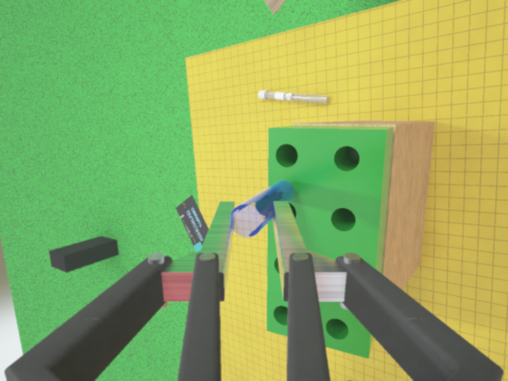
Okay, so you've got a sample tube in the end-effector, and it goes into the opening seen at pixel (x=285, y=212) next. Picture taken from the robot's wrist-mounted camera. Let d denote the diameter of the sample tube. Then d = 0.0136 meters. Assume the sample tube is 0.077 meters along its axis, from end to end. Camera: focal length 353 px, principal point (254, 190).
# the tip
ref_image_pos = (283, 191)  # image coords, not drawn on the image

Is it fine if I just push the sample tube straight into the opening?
No. Swing the sample tube's back end 9 degrees left and 3 degrees down in the image, pivoting on its tip. Move the sample tube 0.0009 m left and 0.0151 m down in the image. Then guide it straight in.

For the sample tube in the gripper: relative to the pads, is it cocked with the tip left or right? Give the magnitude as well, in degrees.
right, 16 degrees

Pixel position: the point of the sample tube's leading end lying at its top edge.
(283, 181)

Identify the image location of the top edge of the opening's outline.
(285, 201)

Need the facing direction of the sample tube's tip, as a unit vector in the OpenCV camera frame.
[0.27, -0.15, 0.95]

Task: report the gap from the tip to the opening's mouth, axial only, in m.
0.0064 m

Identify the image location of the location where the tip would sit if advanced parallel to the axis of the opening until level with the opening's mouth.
(287, 189)
